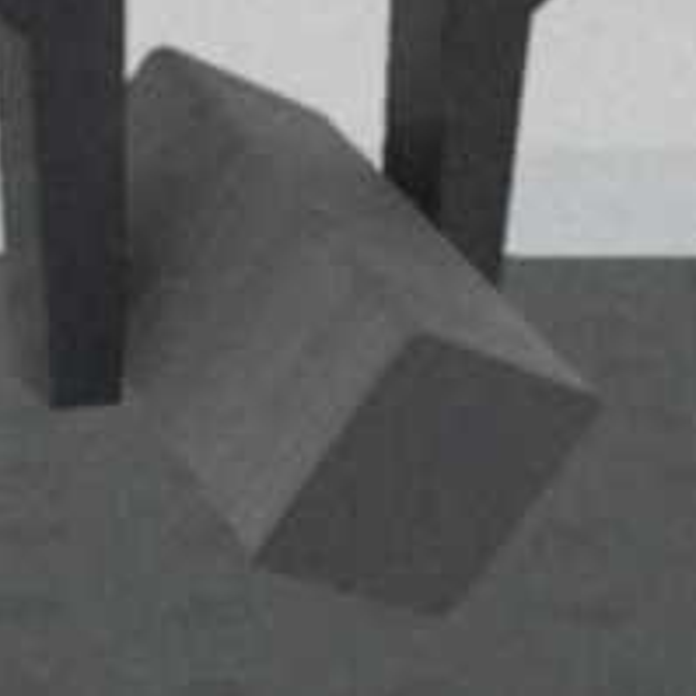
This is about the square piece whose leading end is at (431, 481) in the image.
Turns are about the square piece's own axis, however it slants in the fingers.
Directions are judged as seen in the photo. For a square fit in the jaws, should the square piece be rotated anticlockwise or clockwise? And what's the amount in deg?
26° anticlockwise
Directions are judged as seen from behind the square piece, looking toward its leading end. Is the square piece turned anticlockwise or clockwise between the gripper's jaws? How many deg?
26° anticlockwise
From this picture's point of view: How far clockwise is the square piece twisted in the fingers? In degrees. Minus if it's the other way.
26
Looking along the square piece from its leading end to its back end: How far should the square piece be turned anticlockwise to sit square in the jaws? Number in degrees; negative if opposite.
26
